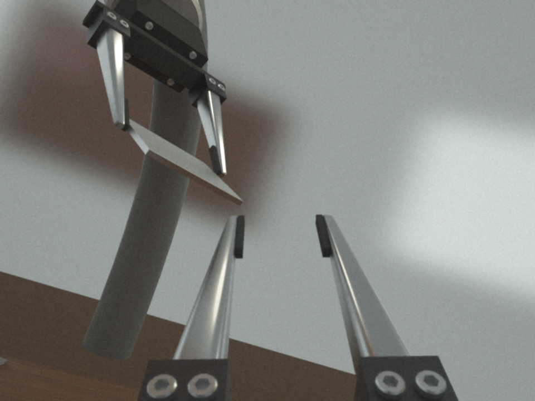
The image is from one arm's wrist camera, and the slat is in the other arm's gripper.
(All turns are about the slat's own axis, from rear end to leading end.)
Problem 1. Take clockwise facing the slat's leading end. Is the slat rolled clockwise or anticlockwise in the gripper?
clockwise

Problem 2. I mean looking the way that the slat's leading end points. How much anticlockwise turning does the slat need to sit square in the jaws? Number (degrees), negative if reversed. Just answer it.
-3.4

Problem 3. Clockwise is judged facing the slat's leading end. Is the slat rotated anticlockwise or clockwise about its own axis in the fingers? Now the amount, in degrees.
3.4 degrees clockwise
